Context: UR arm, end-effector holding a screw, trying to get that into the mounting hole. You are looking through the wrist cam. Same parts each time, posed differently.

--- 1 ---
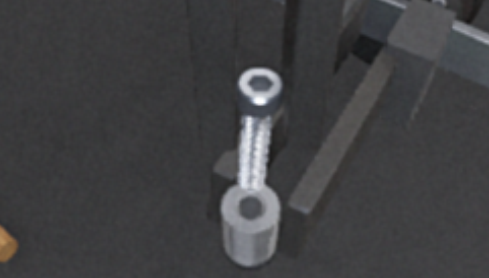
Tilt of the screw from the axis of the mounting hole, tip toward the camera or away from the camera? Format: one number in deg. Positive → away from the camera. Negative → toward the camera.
-6
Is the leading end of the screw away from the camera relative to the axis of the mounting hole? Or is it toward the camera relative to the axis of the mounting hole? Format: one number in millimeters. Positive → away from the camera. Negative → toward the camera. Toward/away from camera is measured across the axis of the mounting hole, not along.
2
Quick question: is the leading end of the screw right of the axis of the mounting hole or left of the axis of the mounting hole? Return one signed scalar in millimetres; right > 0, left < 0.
0
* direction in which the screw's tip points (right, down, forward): [-0.06, 0.53, 0.84]

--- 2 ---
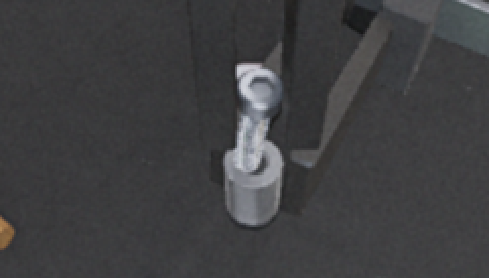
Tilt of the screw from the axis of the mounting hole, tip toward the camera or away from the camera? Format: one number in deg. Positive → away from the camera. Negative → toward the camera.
5
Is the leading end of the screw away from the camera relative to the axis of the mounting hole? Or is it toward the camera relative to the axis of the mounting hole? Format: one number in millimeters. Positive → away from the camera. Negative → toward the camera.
-2
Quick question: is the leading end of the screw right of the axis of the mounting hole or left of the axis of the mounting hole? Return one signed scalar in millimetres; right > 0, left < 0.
-2
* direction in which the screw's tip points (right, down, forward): [-0.09, 0.36, 0.93]

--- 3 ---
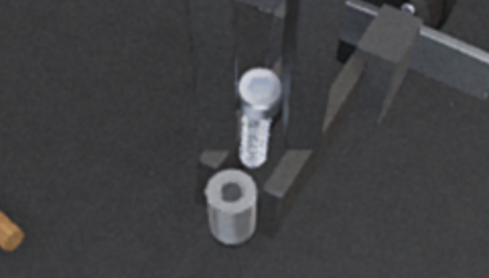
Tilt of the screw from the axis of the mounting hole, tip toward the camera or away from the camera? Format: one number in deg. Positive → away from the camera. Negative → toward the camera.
8
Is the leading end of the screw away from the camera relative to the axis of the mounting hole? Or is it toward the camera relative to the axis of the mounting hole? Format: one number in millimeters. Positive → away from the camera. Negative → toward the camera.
-7
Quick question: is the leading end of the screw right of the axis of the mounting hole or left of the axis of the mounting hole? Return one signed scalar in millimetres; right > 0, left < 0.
6
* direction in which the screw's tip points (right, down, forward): [-0.04, 0.31, 0.95]

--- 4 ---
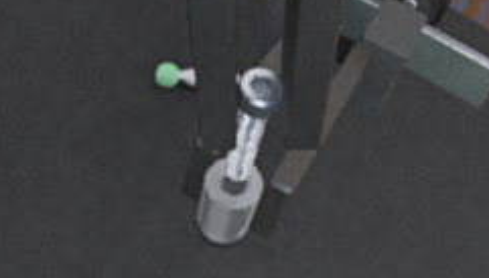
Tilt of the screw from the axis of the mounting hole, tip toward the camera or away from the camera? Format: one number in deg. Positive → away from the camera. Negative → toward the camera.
0
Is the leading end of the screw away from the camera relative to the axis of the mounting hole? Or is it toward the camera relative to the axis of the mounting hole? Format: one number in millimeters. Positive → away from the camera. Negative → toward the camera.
0
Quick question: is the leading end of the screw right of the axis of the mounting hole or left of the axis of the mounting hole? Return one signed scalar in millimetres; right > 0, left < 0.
0
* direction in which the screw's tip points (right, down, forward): [-0.16, 0.43, 0.89]

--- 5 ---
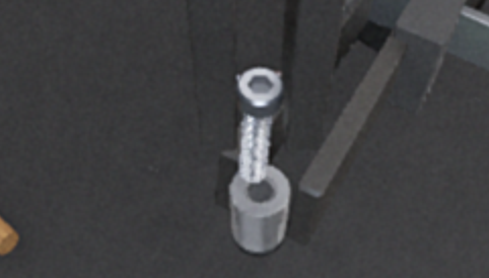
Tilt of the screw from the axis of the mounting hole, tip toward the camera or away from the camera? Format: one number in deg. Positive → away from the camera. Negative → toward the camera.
-1
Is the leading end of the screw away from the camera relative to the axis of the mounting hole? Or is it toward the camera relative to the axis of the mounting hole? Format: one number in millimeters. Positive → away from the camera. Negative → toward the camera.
3
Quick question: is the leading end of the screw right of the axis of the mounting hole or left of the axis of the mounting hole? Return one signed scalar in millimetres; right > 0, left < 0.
-2
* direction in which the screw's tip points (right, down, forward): [-0.04, 0.45, 0.89]

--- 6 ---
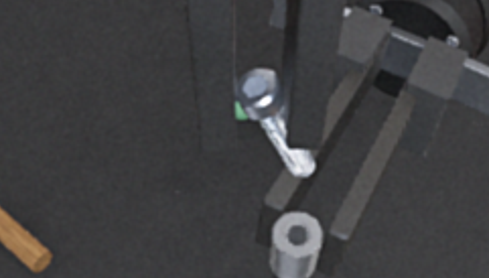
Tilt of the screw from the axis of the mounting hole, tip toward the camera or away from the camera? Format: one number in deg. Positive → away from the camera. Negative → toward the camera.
5
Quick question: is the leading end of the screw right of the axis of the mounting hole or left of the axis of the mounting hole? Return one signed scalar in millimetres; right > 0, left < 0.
-1
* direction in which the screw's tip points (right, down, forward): [0.34, 0.40, 0.85]
